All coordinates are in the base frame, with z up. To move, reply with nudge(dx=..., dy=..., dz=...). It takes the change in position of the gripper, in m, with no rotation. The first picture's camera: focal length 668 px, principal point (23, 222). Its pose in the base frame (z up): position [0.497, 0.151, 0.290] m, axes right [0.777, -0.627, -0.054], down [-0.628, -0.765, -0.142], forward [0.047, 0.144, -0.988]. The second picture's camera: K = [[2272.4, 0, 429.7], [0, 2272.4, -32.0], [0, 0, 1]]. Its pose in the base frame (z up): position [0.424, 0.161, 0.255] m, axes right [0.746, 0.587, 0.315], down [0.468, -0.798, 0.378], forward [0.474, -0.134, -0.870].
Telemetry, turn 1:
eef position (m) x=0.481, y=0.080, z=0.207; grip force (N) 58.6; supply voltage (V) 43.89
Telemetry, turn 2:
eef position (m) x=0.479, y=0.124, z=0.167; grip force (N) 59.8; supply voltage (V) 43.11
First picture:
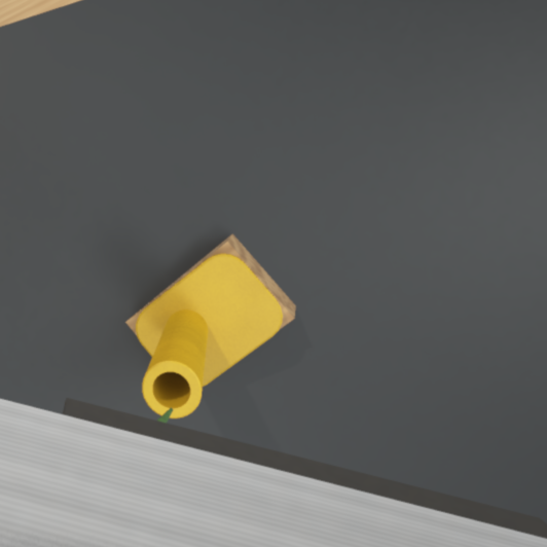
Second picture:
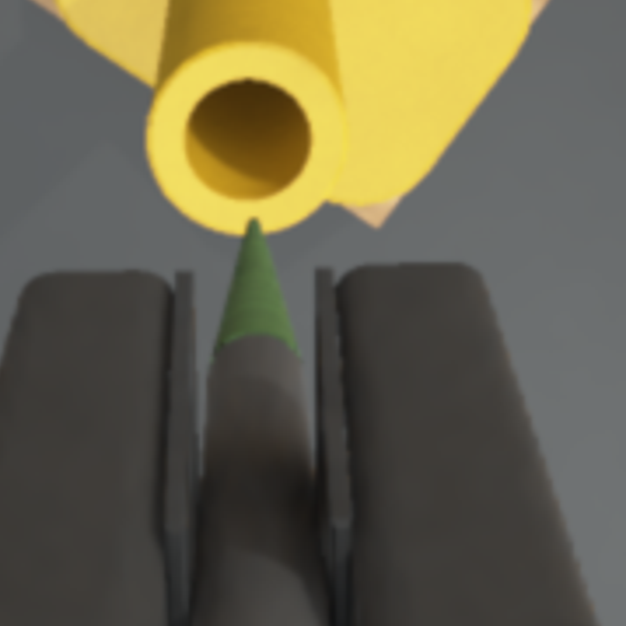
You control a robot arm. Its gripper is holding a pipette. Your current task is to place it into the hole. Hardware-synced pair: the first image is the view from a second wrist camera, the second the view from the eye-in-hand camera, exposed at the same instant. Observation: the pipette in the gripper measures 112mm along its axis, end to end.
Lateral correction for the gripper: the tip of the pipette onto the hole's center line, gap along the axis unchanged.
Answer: nudge(dx=-0.001, dy=0.001, dz=0.000)
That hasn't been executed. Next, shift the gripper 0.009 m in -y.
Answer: nudge(dx=0.000, dy=-0.009, dz=0.000)
